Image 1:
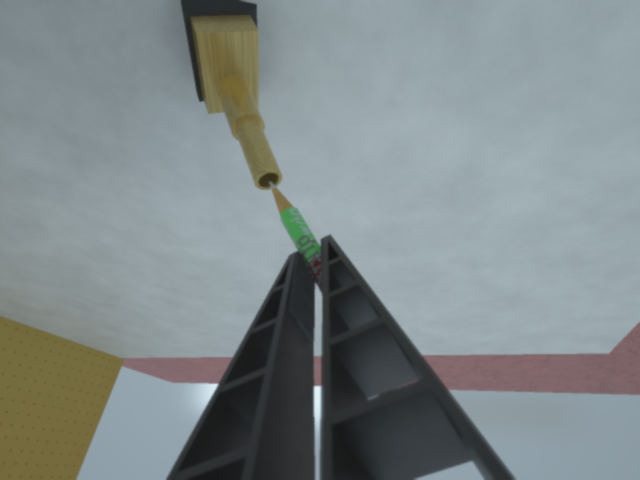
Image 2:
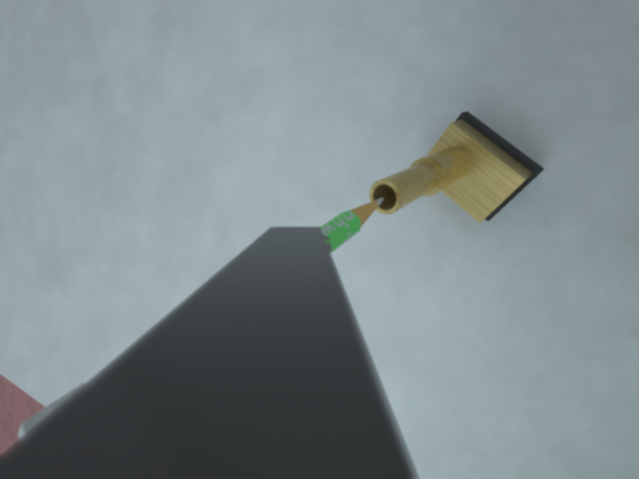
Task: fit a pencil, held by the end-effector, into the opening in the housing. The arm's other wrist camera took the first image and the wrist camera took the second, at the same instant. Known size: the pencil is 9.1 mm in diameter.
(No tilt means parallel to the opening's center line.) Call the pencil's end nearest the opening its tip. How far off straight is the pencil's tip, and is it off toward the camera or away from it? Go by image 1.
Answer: 2°, away from the camera

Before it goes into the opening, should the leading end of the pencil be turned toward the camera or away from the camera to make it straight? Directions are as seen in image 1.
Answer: toward

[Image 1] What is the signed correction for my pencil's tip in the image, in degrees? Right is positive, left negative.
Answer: 7°

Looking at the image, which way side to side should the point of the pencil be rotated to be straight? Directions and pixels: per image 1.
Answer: Right

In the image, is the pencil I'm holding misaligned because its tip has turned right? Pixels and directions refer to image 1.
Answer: No
